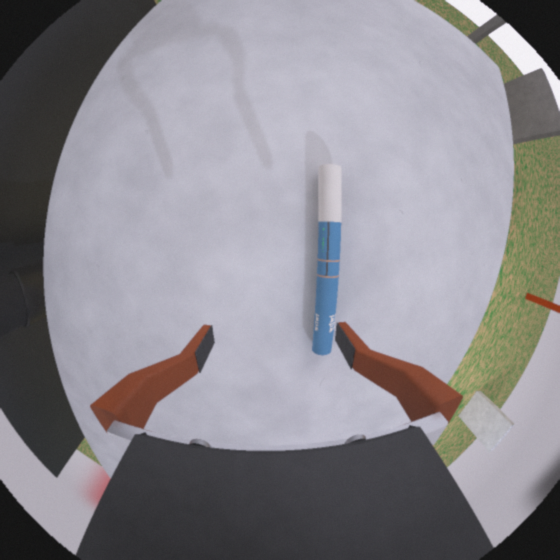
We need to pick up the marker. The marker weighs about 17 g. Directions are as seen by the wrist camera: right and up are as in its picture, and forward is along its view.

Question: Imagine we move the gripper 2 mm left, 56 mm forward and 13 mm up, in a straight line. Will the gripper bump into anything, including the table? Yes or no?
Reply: Yes

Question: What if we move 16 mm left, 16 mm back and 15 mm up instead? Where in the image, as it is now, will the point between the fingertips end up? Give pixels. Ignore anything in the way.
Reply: (239, 311)

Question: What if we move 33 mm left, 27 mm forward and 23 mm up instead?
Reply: (226, 288)

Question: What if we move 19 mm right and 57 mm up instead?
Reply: (309, 227)

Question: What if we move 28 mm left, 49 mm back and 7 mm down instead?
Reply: (189, 384)
